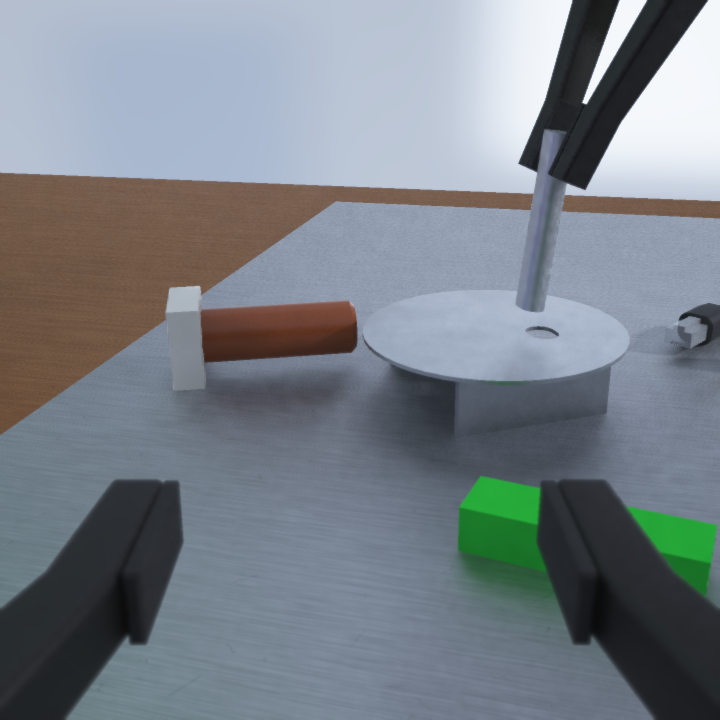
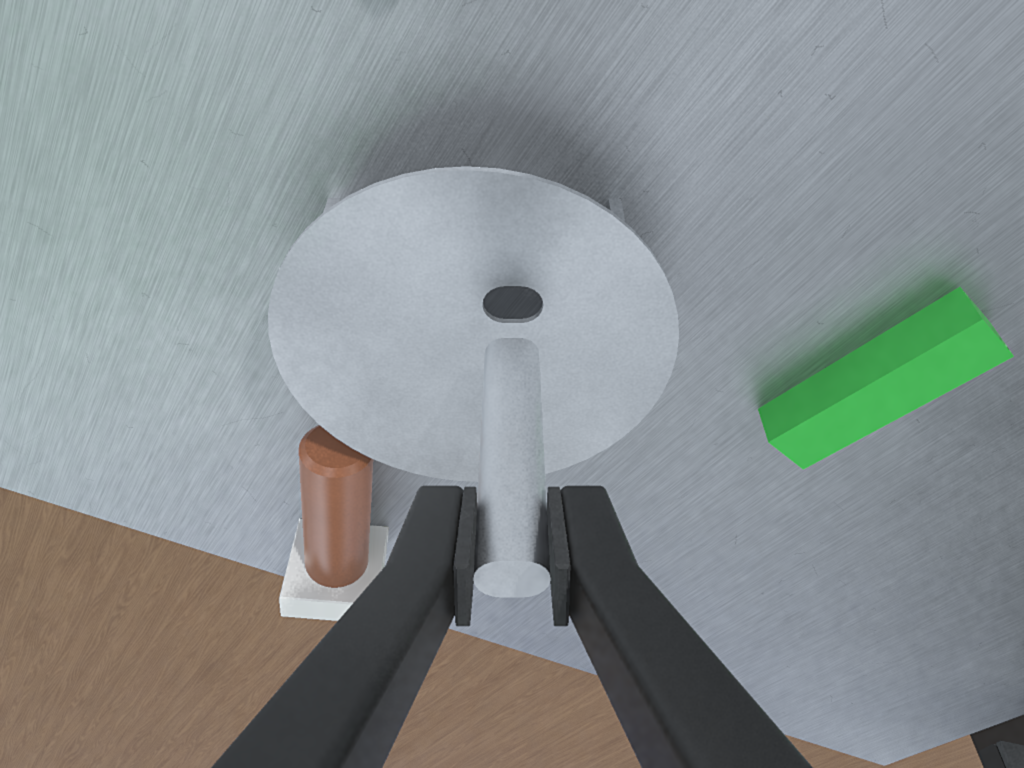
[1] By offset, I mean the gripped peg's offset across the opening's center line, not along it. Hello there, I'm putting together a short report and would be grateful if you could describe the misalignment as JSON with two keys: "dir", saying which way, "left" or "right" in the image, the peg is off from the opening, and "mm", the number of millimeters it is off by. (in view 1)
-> {"dir": "left", "mm": 5}
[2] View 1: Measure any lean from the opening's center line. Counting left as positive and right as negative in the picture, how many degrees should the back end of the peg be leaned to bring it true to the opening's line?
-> 6°
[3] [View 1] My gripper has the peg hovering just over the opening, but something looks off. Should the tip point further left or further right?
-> Further right.
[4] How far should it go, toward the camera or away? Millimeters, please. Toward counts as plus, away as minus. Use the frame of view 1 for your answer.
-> -3 mm
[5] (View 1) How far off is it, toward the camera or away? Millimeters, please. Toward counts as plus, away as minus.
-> +3 mm
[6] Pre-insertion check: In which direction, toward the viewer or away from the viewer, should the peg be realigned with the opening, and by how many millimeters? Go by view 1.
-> Away from the viewer, 3 mm
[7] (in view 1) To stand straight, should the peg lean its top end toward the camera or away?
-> toward
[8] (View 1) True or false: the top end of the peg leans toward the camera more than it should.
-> False
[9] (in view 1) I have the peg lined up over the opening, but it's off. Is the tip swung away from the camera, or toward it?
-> Toward the camera.
